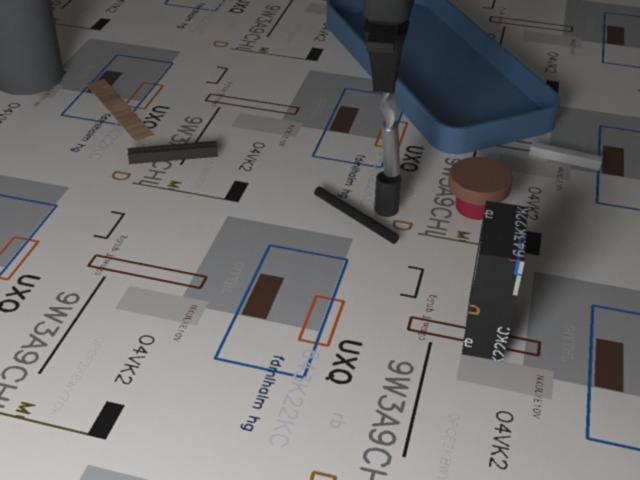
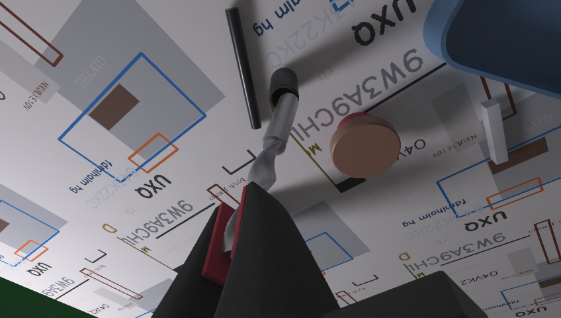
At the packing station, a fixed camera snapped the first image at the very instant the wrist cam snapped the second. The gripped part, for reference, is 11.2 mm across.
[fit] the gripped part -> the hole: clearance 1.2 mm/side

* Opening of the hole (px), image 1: (388, 177)
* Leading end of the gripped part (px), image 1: (392, 172)
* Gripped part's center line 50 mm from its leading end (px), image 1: (389, 117)
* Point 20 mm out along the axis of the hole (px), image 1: (390, 153)
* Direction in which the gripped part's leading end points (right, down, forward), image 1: [0.10, 0.65, 0.75]
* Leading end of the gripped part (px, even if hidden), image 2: (289, 101)
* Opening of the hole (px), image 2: (283, 99)
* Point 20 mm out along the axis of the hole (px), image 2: (283, 115)
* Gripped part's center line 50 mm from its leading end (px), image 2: (270, 155)
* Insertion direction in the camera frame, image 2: [0.02, -0.60, 0.80]
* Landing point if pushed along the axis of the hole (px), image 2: (289, 99)
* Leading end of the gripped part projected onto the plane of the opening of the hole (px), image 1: (392, 175)

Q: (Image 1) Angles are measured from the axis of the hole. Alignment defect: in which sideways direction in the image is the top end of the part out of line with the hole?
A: Left

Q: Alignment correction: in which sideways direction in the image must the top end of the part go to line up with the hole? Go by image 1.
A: Right

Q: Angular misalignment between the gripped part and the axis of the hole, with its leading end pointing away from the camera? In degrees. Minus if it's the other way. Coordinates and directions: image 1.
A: +9

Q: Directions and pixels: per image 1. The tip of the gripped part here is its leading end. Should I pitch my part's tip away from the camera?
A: No.

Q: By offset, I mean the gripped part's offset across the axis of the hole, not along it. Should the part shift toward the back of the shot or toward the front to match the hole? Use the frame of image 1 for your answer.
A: Toward the front

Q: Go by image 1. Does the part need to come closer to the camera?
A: Yes.
